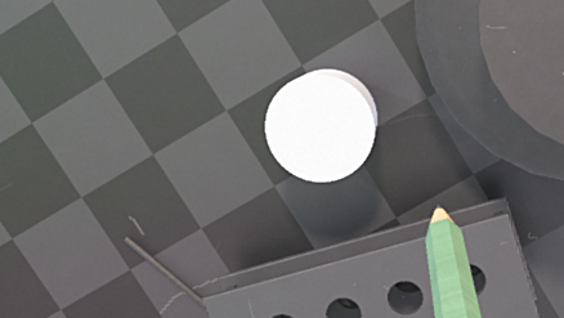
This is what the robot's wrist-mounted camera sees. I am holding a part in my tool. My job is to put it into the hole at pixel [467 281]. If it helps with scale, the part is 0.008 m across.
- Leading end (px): x=438, y=206
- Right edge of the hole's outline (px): x=486, y=282
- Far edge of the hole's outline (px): x=466, y=298
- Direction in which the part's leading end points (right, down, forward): [-0.04, -0.25, 0.97]
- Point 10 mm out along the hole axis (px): x=467, y=294
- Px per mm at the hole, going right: 3.5
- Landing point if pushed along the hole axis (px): x=444, y=163
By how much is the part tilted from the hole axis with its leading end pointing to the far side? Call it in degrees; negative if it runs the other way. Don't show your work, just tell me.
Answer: -4
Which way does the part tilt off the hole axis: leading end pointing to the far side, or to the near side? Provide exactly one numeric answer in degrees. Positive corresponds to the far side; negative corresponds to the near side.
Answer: -4
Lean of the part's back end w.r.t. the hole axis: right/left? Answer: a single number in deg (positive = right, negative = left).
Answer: 6
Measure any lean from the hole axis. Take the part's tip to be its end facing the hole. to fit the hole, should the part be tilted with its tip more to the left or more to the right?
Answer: right
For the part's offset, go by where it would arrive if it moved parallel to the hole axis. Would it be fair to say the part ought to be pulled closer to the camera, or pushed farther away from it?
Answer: pushed
